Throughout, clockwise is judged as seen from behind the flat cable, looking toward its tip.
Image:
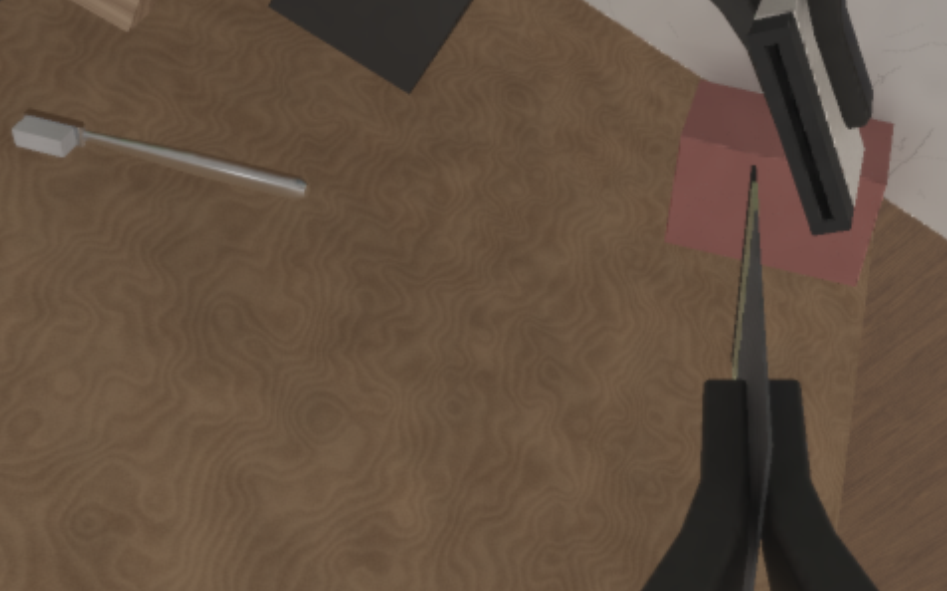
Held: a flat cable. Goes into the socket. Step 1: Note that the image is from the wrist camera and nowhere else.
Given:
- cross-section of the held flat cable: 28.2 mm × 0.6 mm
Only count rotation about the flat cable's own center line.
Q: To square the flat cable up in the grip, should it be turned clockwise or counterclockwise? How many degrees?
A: 5° counterclockwise
